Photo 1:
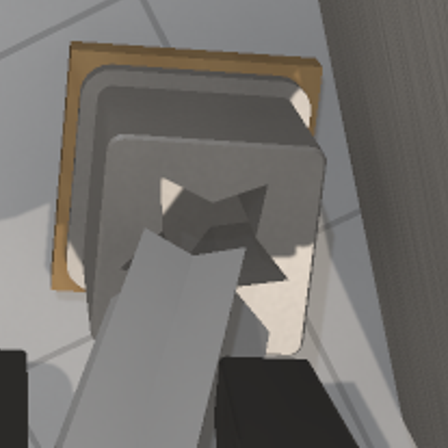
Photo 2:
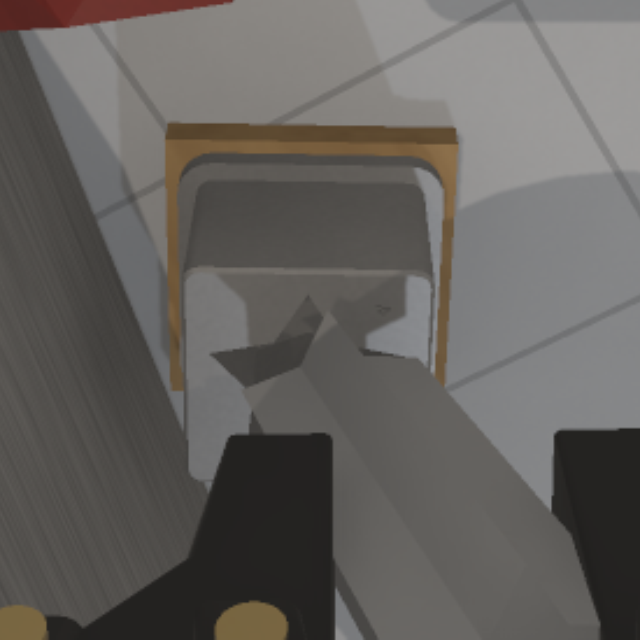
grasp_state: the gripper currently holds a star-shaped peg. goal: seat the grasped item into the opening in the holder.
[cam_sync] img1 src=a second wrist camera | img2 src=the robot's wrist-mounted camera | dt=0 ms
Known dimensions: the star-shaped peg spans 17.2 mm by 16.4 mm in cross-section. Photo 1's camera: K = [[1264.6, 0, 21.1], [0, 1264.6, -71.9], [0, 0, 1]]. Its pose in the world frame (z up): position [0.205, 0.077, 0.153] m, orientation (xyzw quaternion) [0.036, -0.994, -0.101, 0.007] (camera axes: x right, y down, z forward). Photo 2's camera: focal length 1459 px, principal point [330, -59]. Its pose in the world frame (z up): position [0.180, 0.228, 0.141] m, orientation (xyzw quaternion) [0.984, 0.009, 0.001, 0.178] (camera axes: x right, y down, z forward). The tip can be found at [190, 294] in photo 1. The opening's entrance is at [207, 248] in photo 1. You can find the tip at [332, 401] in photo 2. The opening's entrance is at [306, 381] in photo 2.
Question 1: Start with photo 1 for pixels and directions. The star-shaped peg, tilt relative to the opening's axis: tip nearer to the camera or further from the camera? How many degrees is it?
5 deg nearer

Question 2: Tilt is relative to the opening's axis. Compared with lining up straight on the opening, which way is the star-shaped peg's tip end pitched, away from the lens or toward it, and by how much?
Toward the lens, 5°

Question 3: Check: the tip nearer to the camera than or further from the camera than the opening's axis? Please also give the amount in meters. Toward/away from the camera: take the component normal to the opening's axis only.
0.001 m further

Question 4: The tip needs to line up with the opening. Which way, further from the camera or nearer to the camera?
nearer

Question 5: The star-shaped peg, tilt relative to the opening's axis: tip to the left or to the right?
right

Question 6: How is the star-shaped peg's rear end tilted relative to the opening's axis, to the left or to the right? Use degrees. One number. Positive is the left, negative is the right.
+20

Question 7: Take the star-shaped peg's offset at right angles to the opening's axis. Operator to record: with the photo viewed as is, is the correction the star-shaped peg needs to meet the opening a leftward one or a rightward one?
Rightward

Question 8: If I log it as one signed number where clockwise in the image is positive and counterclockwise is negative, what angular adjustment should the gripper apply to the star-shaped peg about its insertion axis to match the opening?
2°

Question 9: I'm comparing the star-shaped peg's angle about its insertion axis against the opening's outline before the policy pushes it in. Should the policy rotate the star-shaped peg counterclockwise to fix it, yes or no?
No.
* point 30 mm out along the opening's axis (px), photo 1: [258, 402]
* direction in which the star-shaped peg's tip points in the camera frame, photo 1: [0.30, -0.37, 0.88]
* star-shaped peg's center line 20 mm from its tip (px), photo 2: [406, 510]
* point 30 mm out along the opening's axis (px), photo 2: [300, 623]
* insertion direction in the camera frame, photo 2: [0.00, -0.35, 0.94]
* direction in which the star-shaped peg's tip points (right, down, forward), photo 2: [-0.30, -0.14, 0.95]
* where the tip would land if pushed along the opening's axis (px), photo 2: [332, 361]
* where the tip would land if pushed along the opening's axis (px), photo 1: [183, 267]
